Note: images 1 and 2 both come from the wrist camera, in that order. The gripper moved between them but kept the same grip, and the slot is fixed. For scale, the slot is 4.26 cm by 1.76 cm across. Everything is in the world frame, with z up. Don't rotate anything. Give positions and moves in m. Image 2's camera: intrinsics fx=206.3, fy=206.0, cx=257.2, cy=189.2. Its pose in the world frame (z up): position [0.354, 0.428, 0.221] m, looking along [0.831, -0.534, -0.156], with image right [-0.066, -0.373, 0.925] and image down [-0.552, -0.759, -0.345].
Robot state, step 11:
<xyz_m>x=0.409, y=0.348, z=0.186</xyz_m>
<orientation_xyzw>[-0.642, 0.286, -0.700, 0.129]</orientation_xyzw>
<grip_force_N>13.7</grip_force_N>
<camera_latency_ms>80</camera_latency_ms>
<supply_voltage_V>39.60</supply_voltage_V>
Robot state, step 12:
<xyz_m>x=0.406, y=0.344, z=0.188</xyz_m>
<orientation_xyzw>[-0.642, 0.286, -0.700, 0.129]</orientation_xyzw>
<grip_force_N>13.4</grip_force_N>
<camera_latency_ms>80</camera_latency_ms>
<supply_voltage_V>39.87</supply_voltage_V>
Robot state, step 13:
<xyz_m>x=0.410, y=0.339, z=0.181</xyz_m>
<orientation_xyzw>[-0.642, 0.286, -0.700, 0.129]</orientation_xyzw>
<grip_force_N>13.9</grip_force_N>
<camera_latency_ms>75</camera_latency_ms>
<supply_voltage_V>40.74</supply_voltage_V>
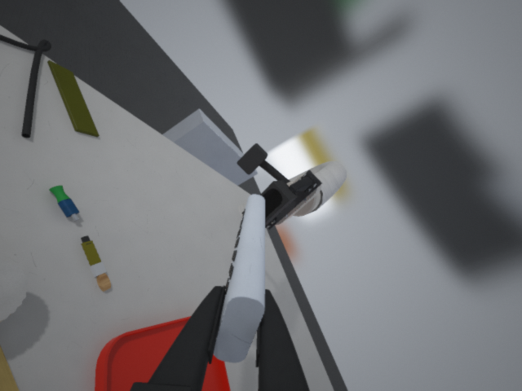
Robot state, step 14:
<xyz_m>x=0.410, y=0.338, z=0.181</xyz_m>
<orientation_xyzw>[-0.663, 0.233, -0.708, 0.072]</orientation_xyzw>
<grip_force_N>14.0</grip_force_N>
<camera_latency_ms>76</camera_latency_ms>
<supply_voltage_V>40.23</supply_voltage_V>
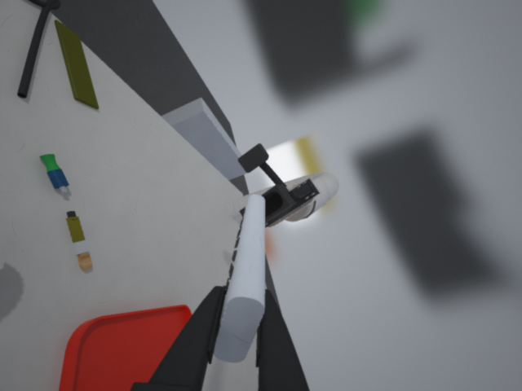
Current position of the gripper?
x=0.410, y=0.338, z=0.181
